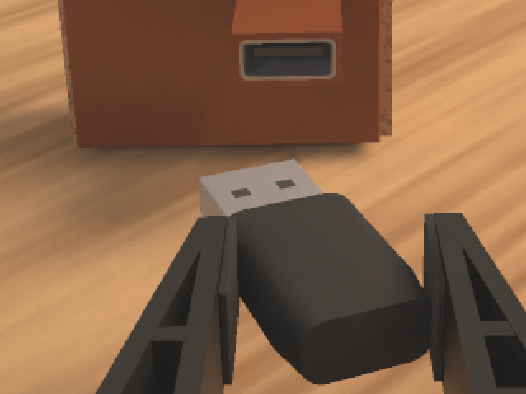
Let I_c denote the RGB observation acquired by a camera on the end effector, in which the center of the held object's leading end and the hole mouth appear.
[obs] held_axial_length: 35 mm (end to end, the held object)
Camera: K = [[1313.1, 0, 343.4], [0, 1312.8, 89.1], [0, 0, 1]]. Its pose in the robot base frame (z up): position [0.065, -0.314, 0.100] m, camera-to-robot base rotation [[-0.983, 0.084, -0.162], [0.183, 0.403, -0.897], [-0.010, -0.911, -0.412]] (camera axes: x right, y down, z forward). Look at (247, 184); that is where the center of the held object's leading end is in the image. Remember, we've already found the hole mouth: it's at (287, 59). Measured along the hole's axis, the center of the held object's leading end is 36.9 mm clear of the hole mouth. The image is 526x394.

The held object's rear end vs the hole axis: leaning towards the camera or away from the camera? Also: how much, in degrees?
3 deg towards
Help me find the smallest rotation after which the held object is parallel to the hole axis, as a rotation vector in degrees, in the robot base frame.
[-1, 0, -22]
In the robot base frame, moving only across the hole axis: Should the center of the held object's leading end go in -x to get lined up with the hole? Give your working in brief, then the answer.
Move right ≈ 4.1 mm, along [-0.98, 0.16, -0.09]
Move away from the camera ≈ -0.5 mm, along [0.09, -0.02, -1.00]
x: 4.1 × -0.98 + -0.5 × 0.09 = -4.1 mm
So: yes
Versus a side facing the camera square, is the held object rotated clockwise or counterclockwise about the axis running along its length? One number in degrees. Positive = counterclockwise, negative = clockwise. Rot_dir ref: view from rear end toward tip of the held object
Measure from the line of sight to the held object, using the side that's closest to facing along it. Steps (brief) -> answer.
Across its tip, its midline runs from (197, 194) to (295, 174)
Square to the camera, that would run from (206, 216) to (287, 152)
So it's rolled about 31° clockwise
So: -31
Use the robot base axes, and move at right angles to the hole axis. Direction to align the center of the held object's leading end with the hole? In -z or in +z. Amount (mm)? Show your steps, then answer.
Move right ≈ 4.1 mm, along [-0.98, 0.16, -0.09]
Move away from the camera ≈ -0.5 mm, along [0.09, -0.02, -1.00]
z: 4.1 × -0.09 + -0.5 × -1.0 = 0.1 mm
So: 0.1 mm +z
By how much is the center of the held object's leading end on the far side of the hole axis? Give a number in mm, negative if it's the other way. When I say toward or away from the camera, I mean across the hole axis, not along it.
0.5
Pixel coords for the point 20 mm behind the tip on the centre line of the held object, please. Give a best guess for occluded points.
(311, 266)
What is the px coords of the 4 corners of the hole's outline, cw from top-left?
(242, 43), (332, 41), (332, 75), (244, 76)
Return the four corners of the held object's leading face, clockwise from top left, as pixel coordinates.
(196, 176), (294, 157), (295, 191), (198, 211)
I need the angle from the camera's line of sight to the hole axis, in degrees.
23
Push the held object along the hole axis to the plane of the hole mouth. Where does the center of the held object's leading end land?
(258, 60)
